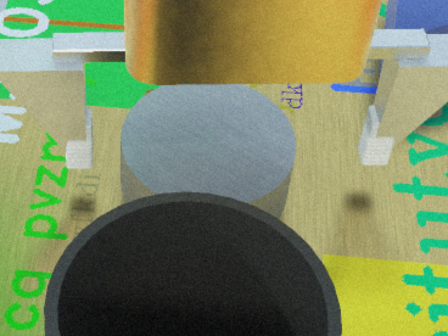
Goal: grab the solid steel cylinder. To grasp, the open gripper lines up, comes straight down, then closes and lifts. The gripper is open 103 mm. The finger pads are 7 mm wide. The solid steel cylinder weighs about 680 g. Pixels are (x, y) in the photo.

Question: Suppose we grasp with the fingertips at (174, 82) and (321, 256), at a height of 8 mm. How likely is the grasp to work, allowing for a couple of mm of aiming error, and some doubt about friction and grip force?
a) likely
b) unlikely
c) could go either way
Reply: c
